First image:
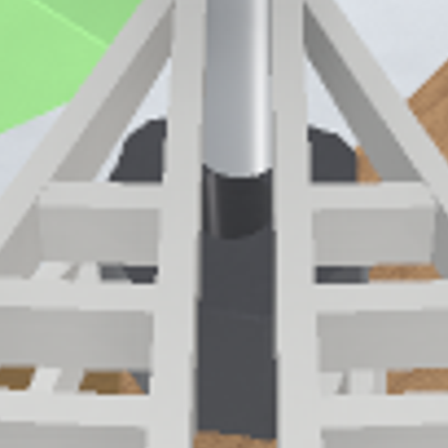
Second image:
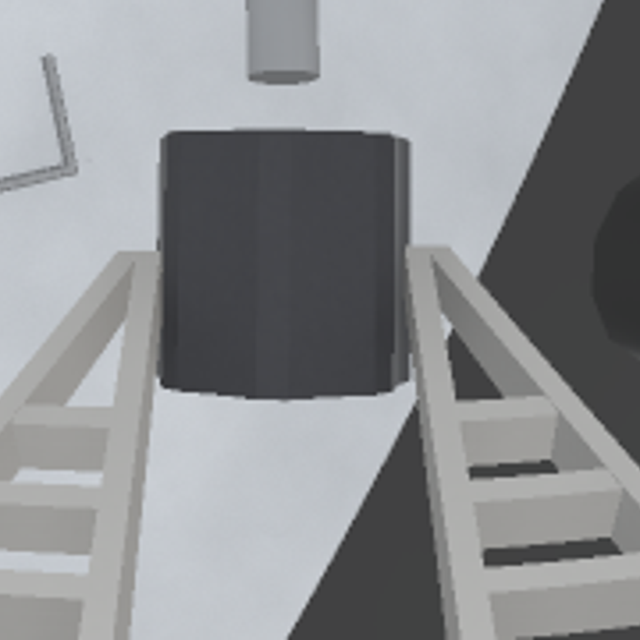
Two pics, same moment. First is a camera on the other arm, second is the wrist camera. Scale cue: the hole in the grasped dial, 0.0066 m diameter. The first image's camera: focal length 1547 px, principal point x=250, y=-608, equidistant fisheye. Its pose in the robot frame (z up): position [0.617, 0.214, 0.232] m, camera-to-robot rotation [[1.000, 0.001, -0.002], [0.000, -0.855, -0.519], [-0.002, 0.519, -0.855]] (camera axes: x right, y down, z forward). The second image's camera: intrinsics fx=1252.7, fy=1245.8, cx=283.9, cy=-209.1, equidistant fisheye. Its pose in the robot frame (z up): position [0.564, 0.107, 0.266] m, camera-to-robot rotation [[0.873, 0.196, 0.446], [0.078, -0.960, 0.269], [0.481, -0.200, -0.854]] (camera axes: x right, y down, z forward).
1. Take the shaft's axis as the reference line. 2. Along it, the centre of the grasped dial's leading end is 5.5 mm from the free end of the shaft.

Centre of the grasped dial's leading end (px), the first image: x=231, y=203
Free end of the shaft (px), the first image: x=240, y=145
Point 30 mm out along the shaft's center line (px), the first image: x=241, y=365
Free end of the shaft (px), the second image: x=283, y=77
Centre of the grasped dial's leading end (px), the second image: x=283, y=137
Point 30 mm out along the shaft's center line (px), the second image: x=287, y=423
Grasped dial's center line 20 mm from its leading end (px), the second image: x=281, y=370
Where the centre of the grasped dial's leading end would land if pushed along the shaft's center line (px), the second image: x=282, y=74
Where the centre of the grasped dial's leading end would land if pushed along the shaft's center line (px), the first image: x=230, y=157

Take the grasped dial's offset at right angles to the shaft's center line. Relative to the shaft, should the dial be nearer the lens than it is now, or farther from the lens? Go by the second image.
Farther

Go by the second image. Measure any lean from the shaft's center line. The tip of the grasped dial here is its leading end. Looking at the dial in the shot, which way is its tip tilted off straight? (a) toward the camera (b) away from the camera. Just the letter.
a

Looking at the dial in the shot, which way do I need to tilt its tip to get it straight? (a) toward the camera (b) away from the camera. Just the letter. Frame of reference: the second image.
b

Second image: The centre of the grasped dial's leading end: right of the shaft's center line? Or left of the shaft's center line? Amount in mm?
0.0 mm

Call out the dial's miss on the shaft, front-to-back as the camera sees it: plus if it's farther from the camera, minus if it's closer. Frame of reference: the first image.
-1.1 mm
